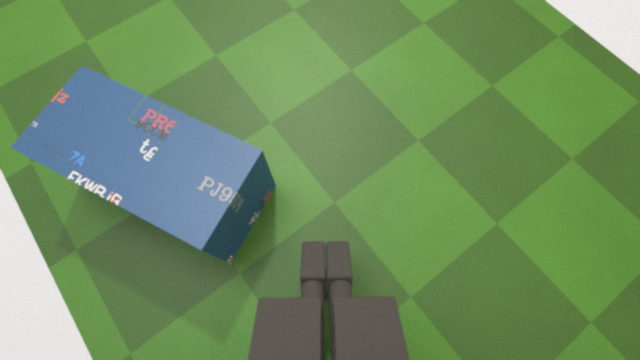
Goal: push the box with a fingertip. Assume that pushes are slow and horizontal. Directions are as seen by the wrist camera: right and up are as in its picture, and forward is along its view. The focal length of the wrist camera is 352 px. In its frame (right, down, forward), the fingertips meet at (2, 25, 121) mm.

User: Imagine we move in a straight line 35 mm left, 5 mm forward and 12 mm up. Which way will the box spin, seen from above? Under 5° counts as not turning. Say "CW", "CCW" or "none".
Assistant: none
